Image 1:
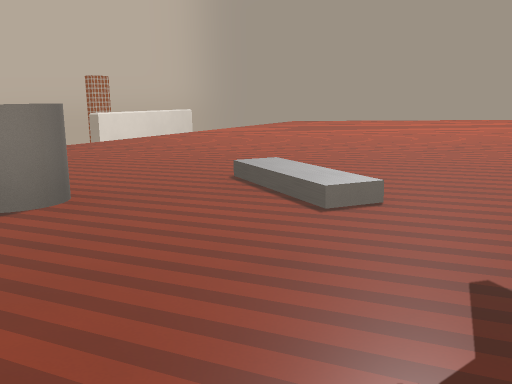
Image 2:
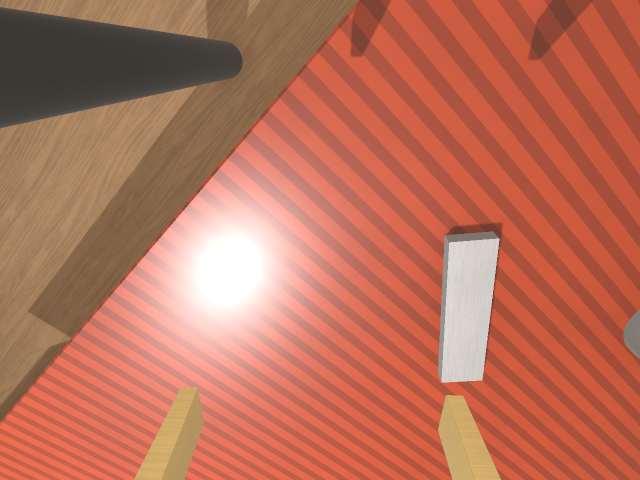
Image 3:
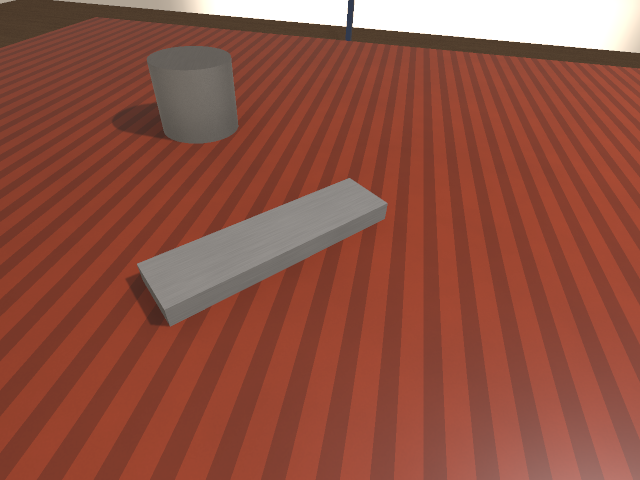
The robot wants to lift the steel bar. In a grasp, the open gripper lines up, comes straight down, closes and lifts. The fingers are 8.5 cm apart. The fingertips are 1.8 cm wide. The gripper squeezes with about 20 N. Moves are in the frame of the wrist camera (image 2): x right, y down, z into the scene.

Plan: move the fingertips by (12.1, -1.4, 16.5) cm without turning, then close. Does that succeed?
Yes.

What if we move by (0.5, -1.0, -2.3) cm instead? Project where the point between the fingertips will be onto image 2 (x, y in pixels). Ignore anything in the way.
(337, 412)
